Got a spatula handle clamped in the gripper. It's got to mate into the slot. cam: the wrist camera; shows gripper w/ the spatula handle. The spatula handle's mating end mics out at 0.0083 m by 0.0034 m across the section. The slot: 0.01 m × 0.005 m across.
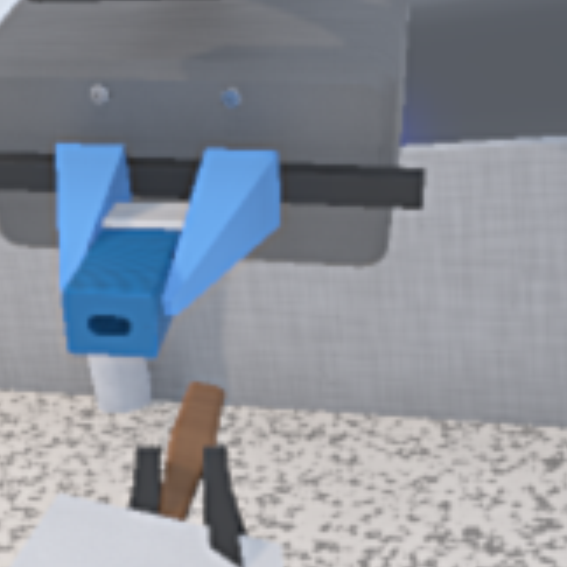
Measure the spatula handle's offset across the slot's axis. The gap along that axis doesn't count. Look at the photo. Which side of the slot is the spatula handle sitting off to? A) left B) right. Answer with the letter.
B
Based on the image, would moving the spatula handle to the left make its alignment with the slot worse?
No
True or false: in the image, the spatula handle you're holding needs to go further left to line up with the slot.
True
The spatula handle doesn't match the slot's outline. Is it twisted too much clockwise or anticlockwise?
clockwise
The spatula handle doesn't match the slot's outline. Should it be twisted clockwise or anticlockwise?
anticlockwise
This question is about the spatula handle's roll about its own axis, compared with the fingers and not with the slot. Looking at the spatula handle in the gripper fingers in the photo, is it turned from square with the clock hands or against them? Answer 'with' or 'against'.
with
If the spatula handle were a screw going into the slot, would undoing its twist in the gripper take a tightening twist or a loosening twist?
It would take a loosening twist of 13 degrees.
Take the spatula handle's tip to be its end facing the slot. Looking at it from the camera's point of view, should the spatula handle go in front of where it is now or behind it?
front
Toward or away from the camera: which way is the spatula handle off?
Away from the camera
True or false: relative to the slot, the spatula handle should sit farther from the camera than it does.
False
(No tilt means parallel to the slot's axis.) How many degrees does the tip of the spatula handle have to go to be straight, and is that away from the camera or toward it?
21°, toward the camera
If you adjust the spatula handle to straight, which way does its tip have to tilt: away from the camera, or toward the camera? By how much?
Toward the camera, 21 degrees
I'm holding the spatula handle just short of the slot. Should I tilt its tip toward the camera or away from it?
Toward the camera.
